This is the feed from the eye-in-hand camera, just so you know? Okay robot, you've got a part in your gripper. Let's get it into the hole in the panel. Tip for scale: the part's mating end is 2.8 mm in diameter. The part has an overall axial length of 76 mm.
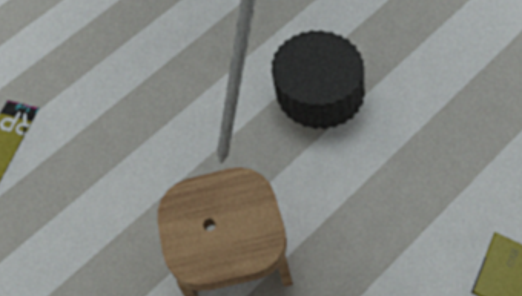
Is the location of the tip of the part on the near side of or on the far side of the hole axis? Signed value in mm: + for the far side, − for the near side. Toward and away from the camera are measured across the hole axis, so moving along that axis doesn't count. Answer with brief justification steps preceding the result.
Tip at (221, 163), hole at (209, 224)
Gap along the axis ≈ 48.0 mm
Pushed straight in, it lands at (248, 242)
Its miss has a component of 31.0 px to the near side
Scale that way ≈ 3.39 px/mm
Offset = 31.0 / 3.39 = 9.1 mm
=> -9.1
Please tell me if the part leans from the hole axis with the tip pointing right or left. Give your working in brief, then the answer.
Tip at (221, 163)
50 mm back along its center line: (245, 16)
If it were straight, that would be at (177, 36)
The difference has a component of 71.4 px right
At about 5.35 px/mm, that's 71.4 / 5.35 = 13.3 mm
Its tail end leans asin(13.3 / 50) = 15° that way, so its tip points left
=> Left
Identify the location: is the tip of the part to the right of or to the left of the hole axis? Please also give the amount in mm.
Right, 8.7 mm
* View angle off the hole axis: 25°
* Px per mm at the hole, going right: 3.4
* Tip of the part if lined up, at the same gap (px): (175, 144)
